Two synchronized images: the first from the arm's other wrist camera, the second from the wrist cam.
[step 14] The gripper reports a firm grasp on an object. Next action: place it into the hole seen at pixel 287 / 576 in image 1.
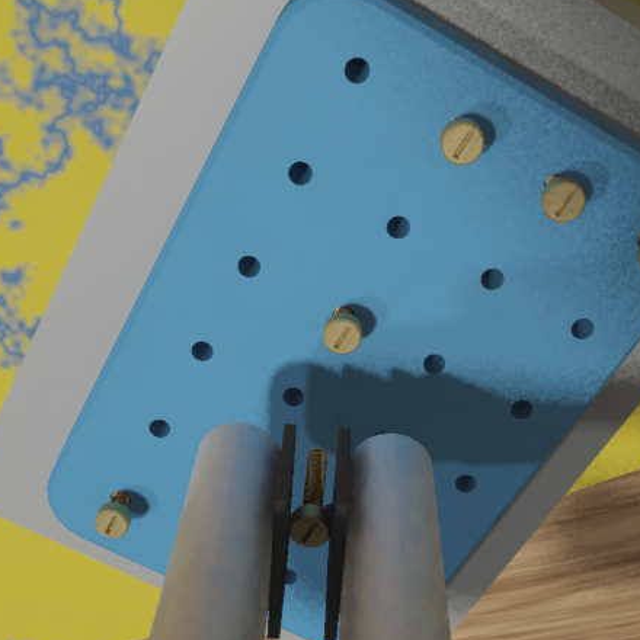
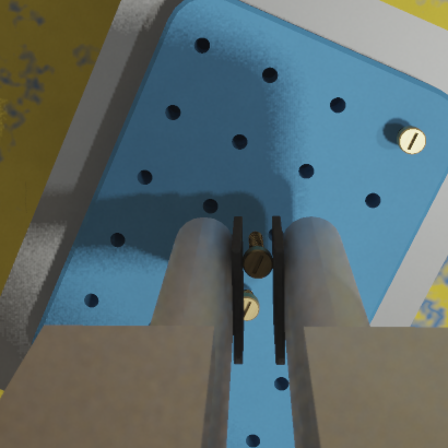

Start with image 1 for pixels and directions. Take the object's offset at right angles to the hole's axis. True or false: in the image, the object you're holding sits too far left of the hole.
False
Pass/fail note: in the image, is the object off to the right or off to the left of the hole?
Off to the right
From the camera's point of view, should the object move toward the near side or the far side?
Toward the far side.
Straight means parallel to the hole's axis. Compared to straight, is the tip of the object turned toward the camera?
Yes
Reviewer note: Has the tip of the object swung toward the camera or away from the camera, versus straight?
The tip has swung 2° toward the camera.
